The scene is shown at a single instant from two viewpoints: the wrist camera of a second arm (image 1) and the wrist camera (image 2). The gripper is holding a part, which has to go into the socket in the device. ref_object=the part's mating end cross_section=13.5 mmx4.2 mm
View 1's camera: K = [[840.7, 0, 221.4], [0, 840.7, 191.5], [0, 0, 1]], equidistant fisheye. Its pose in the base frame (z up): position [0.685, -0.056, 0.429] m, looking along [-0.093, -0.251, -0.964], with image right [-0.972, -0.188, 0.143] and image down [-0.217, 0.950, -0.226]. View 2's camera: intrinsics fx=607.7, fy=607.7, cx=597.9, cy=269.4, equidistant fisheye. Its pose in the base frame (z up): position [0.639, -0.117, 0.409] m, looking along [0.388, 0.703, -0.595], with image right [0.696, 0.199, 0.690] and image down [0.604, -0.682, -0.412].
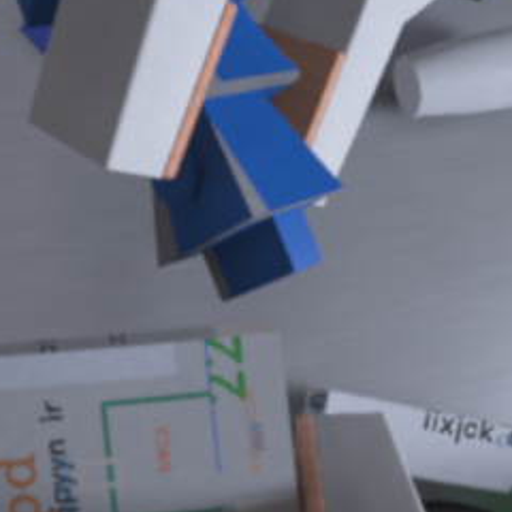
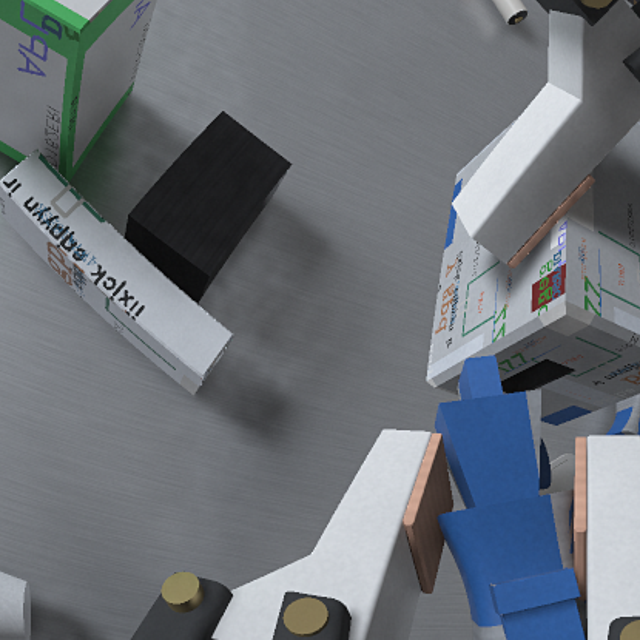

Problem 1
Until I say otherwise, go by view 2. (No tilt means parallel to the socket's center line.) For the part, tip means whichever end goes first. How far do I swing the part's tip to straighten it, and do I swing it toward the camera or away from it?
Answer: 8°, away from the camera
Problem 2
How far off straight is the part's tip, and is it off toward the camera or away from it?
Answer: 8°, toward the camera
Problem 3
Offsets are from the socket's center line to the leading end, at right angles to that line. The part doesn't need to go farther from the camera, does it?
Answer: Yes, it does.
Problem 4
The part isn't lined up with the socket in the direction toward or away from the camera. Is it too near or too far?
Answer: Too near
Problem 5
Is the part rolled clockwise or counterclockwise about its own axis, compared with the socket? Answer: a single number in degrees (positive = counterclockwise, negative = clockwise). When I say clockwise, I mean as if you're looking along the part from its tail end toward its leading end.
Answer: 28
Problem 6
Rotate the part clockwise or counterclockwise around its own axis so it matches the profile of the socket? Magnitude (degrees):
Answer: clockwise, 28 degrees
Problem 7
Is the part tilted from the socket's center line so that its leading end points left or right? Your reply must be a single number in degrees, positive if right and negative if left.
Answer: -14
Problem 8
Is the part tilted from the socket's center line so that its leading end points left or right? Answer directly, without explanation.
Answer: left
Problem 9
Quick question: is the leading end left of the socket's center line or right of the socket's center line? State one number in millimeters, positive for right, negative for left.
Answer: -8.8
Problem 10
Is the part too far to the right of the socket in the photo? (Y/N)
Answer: N
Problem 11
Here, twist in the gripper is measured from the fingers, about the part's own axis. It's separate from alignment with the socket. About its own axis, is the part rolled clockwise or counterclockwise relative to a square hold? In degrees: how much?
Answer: clockwise, 16 degrees
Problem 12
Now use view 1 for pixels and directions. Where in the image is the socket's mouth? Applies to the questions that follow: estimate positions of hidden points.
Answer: (140, 341)
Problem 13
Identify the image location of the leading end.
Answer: (270, 283)
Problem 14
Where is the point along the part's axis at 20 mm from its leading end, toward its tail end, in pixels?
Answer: (202, 116)
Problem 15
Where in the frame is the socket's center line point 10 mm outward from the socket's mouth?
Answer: (132, 253)
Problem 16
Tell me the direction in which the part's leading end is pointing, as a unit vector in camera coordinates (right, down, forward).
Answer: [0.37, 0.92, -0.13]
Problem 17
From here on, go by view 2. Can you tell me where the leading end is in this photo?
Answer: (474, 370)
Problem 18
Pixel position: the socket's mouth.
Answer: (531, 379)
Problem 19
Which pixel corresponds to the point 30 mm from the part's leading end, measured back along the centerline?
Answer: (517, 577)
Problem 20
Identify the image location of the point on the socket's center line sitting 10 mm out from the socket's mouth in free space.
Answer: (529, 435)
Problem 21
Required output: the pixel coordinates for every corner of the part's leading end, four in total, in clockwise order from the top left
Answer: (465, 358), (494, 355), (482, 381), (457, 384)
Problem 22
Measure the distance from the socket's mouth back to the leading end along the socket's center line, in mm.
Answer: 4.8 mm
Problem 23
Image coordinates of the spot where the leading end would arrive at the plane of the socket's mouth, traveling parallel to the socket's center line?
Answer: (477, 341)
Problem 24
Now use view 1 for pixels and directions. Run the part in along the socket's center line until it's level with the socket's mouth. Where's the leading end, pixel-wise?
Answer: (275, 326)
